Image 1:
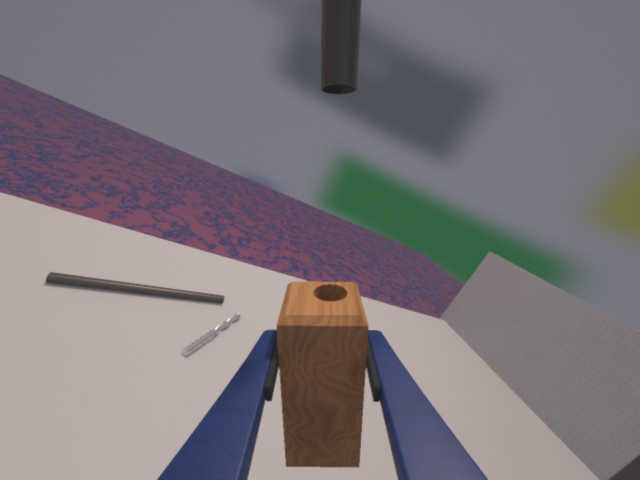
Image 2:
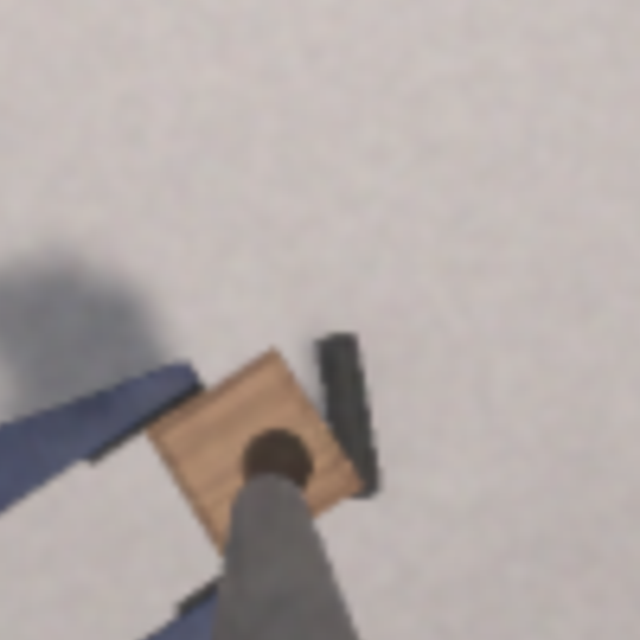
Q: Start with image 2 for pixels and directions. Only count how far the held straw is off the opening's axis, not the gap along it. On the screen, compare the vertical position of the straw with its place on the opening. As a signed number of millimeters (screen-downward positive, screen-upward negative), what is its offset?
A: +2 mm
